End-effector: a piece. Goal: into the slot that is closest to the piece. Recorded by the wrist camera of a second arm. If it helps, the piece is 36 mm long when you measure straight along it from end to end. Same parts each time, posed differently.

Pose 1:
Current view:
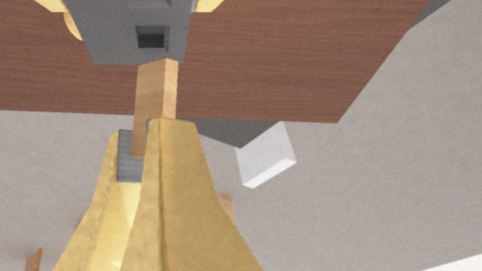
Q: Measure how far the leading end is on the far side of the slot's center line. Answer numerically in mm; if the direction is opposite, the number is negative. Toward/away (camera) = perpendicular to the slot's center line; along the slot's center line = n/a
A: 2.8
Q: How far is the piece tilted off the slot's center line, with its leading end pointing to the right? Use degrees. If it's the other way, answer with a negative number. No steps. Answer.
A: 4
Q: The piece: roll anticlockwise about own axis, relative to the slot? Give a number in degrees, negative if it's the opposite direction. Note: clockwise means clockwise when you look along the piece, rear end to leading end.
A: -40
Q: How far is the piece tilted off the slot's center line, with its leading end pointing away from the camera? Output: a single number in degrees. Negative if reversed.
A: -6
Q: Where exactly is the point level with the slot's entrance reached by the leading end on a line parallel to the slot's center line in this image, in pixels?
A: (157, 43)

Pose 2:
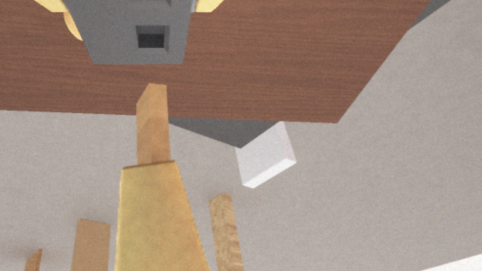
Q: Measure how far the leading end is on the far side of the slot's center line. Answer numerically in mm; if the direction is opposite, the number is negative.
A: -4.9
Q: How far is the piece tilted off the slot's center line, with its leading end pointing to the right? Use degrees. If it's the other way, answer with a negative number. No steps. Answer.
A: -2
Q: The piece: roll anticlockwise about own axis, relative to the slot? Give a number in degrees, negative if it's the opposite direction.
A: -18
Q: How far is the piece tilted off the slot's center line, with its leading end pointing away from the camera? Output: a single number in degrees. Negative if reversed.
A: 9
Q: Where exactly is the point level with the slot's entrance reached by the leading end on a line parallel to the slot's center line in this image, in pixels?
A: (151, 35)
